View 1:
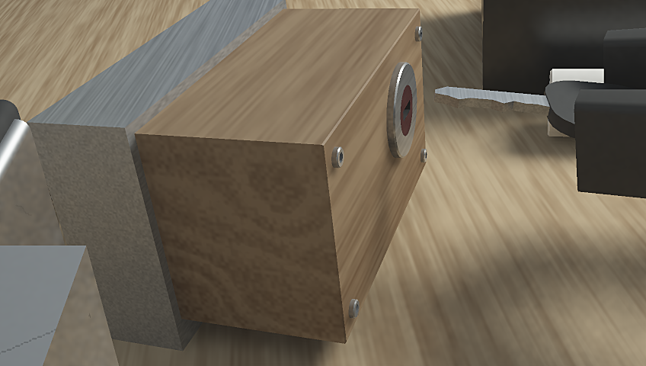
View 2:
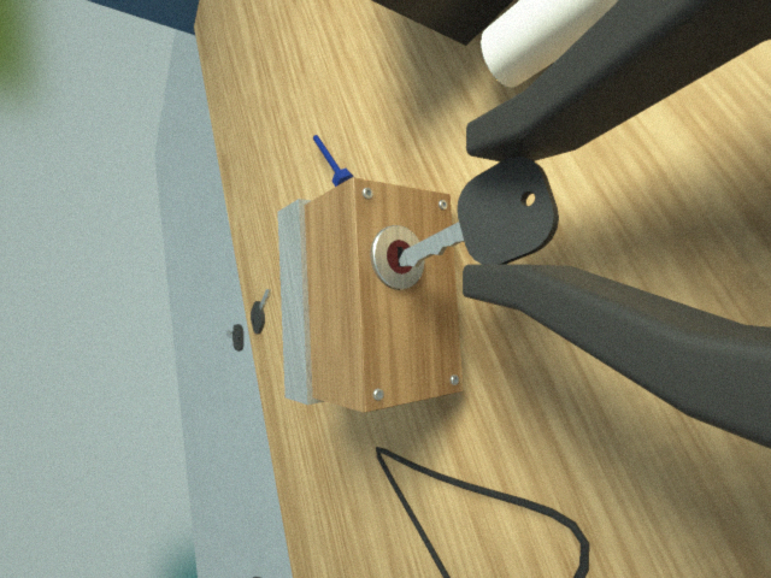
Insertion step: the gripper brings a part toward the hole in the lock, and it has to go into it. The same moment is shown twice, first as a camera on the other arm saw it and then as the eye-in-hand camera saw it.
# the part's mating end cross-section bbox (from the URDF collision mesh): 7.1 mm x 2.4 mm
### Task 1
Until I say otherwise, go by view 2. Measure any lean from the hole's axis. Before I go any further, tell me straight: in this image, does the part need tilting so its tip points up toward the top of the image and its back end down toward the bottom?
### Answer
Yes
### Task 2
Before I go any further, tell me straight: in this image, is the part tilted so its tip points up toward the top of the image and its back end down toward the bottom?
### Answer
No
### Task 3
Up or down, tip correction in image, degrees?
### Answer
Up 11°
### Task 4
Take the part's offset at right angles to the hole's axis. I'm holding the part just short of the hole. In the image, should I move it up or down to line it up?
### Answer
up
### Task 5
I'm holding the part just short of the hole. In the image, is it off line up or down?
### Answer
down
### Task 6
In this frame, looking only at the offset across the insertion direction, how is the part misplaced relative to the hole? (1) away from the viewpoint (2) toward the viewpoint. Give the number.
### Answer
2
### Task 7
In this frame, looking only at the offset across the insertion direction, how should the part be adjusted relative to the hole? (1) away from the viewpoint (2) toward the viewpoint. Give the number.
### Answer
1
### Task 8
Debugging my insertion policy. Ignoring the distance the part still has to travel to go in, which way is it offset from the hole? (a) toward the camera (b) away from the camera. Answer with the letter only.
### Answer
a
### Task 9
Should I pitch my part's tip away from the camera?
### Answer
Yes.
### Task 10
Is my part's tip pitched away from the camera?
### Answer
No.
